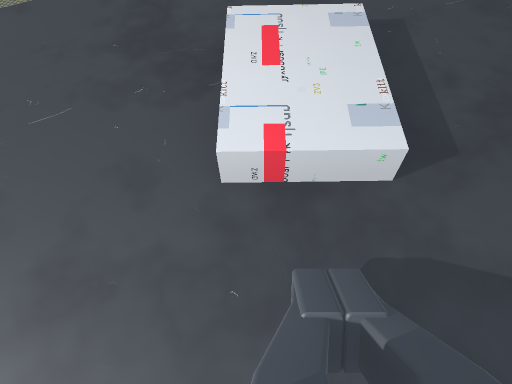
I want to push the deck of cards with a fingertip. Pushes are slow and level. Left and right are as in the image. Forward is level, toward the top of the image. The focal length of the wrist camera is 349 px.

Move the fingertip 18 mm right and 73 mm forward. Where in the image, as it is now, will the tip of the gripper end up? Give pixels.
(350, 116)

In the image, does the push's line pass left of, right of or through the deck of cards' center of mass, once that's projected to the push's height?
Right of it

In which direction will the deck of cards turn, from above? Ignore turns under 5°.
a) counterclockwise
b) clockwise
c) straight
a

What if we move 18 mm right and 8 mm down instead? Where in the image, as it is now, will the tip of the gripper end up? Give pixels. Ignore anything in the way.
(377, 301)

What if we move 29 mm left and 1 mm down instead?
(227, 294)
